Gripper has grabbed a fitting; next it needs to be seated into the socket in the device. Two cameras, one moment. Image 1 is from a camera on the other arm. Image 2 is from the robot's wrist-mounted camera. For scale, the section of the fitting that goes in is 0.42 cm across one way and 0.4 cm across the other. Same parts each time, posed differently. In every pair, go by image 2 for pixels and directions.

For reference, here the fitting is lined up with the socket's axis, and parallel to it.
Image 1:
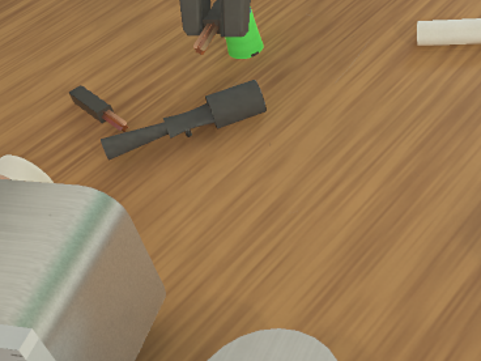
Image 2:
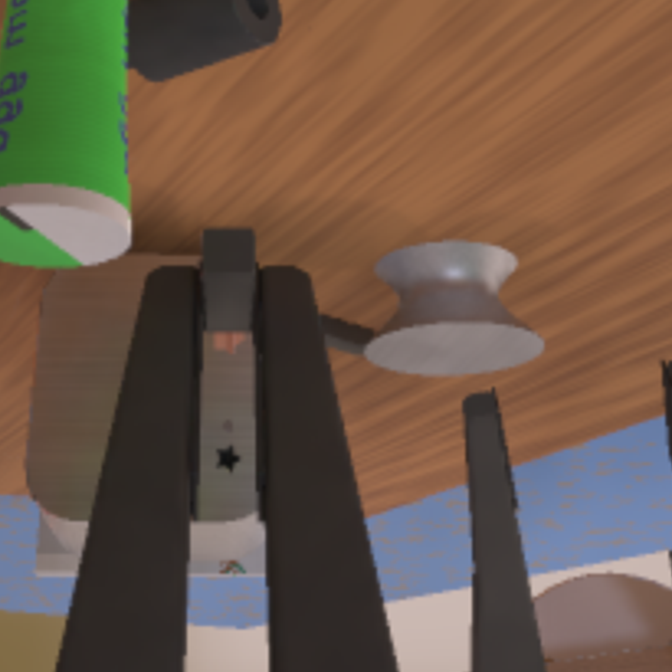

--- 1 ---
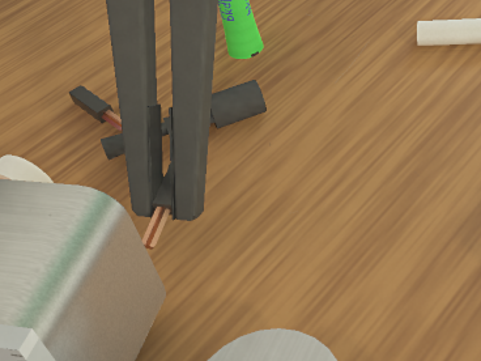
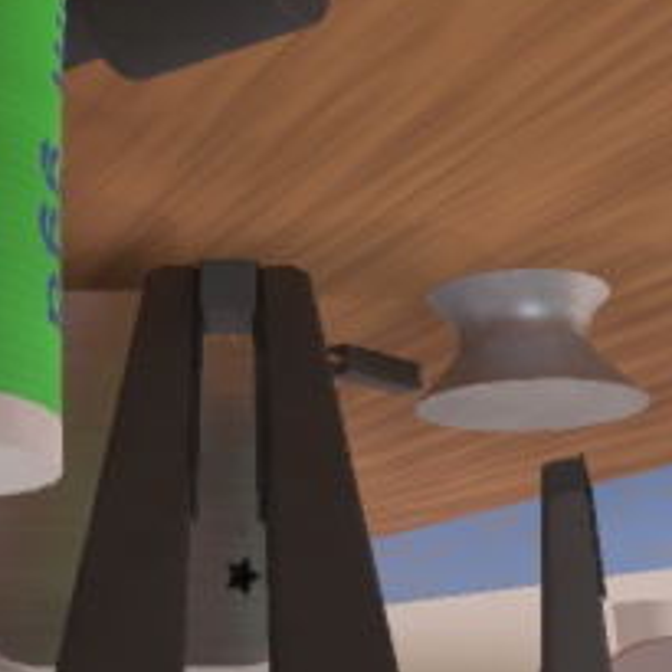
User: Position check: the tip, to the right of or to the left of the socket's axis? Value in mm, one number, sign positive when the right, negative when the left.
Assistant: -1.8
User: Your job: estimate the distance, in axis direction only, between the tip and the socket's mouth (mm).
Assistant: 13.4

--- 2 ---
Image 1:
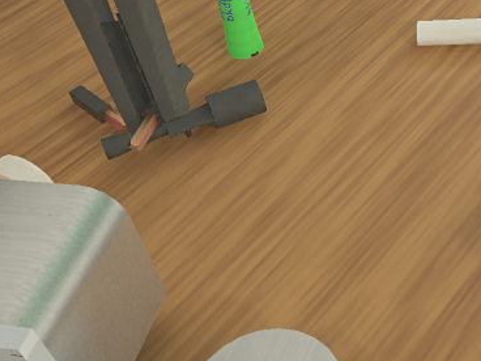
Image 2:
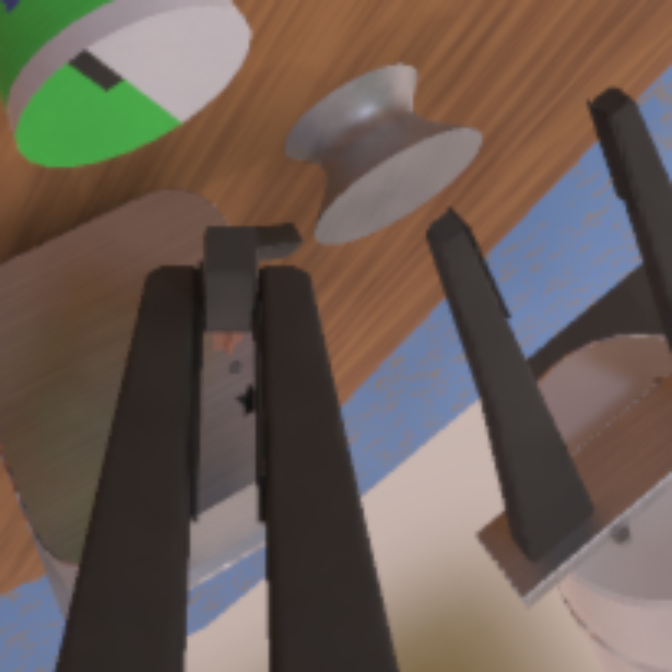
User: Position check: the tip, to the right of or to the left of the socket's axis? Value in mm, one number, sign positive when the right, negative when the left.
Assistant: -4.2
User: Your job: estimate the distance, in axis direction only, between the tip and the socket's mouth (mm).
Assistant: 27.0

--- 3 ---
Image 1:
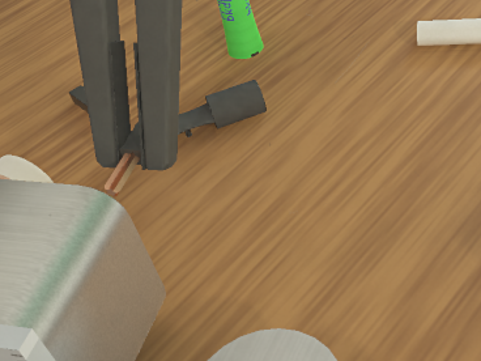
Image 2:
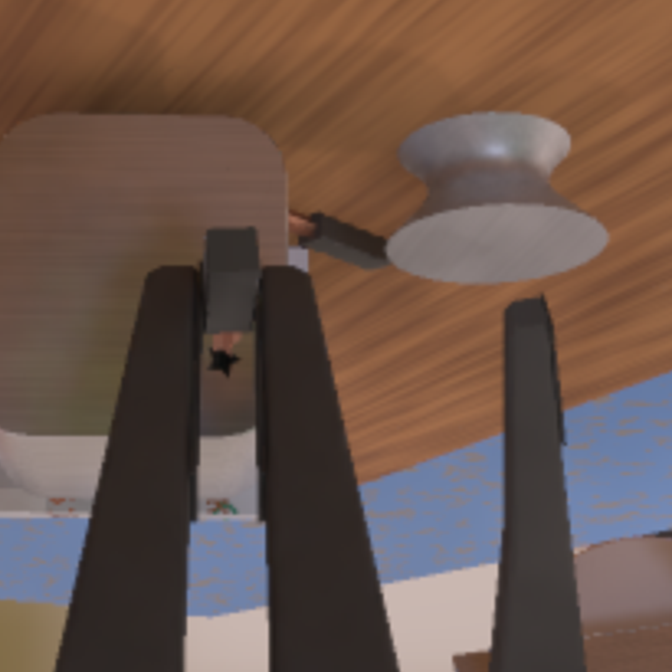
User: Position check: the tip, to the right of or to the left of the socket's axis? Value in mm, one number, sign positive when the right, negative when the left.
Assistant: 0.0
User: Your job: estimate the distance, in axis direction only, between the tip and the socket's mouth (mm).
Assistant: 7.7
